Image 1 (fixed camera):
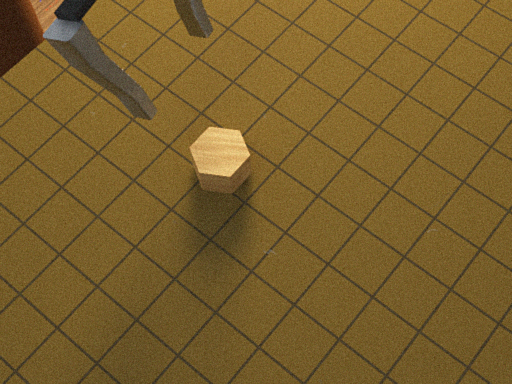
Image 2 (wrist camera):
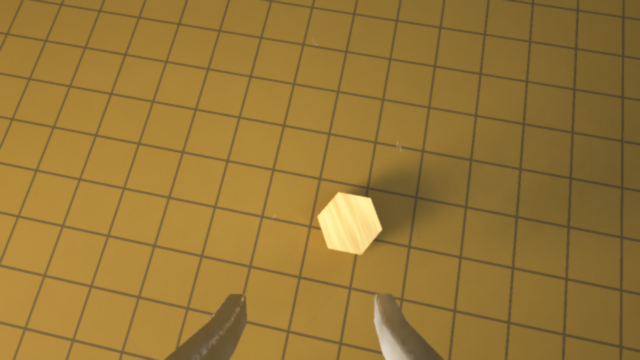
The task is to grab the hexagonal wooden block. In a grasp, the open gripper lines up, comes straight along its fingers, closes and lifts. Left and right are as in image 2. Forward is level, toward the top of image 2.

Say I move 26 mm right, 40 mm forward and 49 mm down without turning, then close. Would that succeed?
Yes.
